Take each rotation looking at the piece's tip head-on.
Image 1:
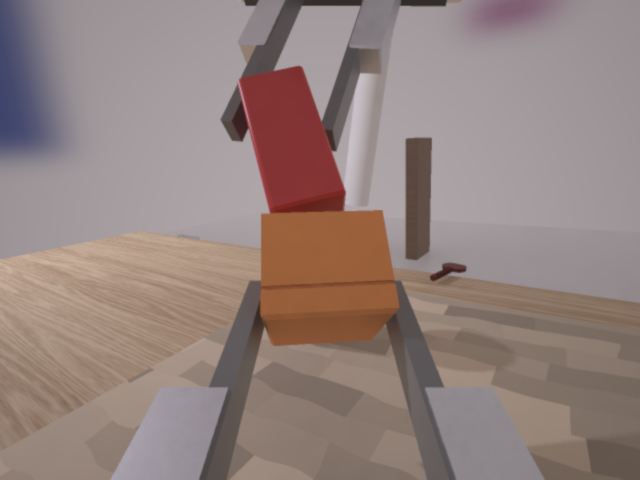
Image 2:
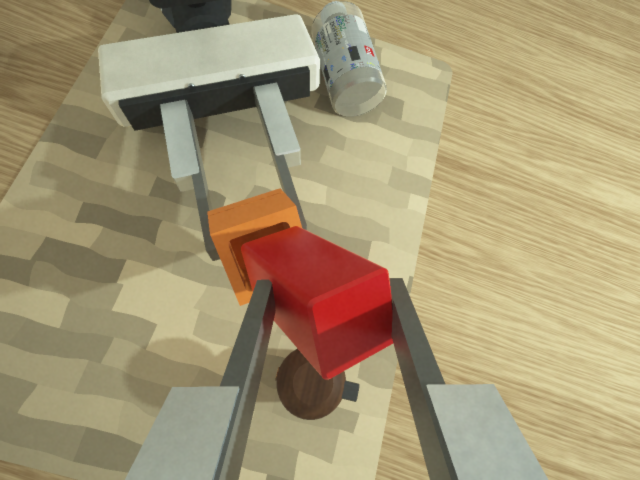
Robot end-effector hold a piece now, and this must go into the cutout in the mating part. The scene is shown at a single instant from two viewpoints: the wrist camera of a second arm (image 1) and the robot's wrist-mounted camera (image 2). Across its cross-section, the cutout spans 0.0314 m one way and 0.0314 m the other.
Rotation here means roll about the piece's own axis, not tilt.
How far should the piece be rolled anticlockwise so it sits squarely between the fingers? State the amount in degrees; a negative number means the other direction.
10

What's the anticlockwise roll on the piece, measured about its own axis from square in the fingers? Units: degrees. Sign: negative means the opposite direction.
-10
